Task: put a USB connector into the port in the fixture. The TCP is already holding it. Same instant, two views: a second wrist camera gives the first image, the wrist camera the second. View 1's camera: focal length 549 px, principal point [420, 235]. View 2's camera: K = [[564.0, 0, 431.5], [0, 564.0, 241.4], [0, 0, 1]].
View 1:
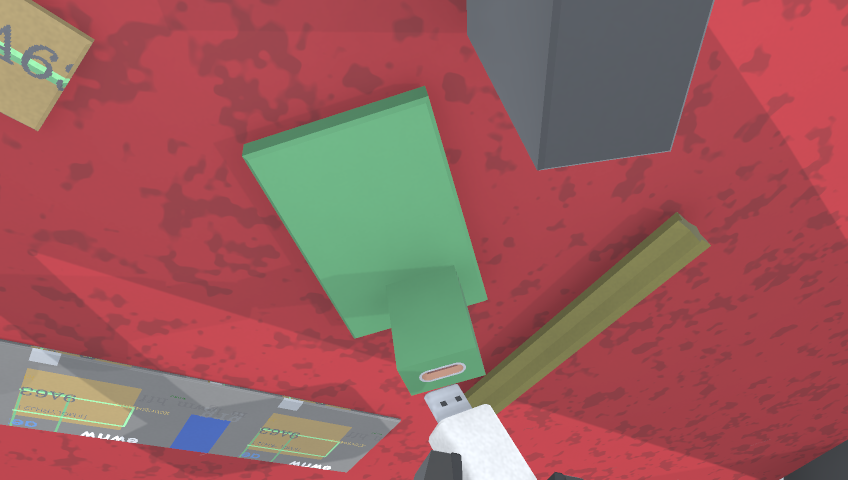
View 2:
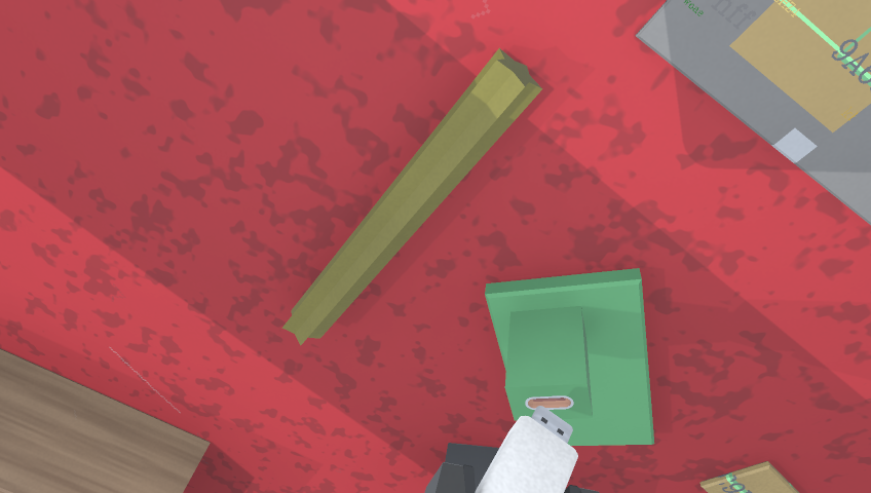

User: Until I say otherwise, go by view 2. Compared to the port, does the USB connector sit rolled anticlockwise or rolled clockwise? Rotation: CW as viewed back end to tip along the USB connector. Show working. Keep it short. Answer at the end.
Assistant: Across its tip, its midline runs from [537, 406] to [572, 431]
Matched to the port, that would run from [535, 414] to [574, 422]
So it's rolled about 34° clockwise
Final answer: clockwise
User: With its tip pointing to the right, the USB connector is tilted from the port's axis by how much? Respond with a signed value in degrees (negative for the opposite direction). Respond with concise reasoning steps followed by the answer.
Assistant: Tip at [554, 418]
10 mm back along its center line: [538, 453]
If it were straight, that would be at [555, 462]
The difference has a component of 17.3 px to the left
At about 5.42 px/mm, that's 17.3 / 5.42 = 3.2 mm
Its back end leans asin(3.2 / 10) = 19° that way, so its tip points to the right
Final answer: 19
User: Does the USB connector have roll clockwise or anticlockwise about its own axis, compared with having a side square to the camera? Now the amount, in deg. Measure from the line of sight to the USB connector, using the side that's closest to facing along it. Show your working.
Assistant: Across its tip, its midline runs from [537, 406] to [572, 431]
Square to the camera, that would run from [536, 408] to [573, 429]
So it's rolled about 9° clockwise
Final answer: 9° clockwise
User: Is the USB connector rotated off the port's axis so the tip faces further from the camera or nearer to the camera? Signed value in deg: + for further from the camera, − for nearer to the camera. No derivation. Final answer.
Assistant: 10
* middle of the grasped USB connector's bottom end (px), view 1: [440, 390]
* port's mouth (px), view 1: [442, 372]
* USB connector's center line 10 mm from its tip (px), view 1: [466, 434]
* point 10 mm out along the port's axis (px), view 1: [451, 416]
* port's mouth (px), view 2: [549, 402]
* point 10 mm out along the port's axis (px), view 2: [549, 444]
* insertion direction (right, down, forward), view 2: [0.16, -0.58, 0.80]
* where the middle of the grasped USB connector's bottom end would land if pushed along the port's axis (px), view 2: [554, 402]
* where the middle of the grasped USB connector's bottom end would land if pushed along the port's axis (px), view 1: [437, 373]
